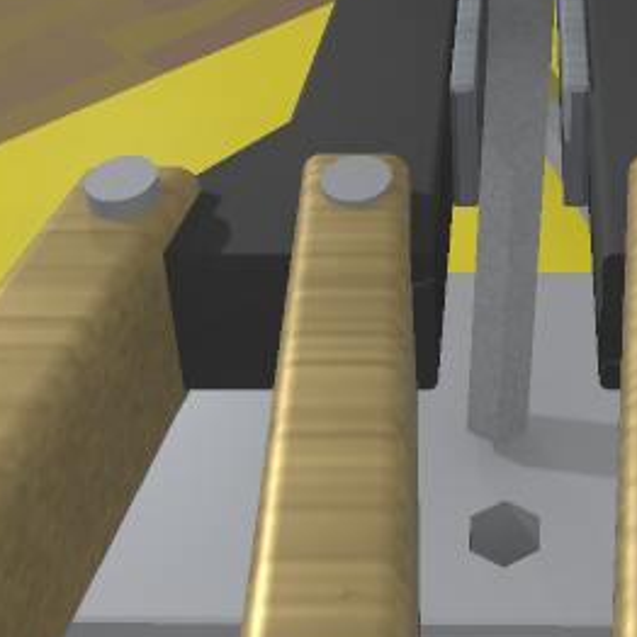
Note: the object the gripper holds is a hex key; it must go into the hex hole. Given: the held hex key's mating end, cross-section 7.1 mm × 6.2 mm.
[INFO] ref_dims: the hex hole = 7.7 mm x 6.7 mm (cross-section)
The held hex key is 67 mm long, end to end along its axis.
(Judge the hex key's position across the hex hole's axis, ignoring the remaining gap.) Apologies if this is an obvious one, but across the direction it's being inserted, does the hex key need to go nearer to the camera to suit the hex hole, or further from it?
nearer

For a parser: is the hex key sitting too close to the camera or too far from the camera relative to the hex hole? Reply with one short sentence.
It is too far from the camera.

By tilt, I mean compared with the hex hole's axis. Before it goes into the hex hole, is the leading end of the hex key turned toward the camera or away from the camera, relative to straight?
toward

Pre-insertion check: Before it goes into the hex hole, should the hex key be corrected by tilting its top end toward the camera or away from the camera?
Its top end should be tilted 5.1° toward the camera.

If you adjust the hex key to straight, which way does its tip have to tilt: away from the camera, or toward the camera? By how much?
Away from the camera, 5.1 degrees

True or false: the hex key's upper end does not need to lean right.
true

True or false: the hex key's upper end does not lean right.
false

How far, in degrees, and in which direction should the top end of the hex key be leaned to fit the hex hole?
3.4° to the left

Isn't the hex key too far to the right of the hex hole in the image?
No

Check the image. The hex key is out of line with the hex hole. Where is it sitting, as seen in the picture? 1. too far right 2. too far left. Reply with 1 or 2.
2
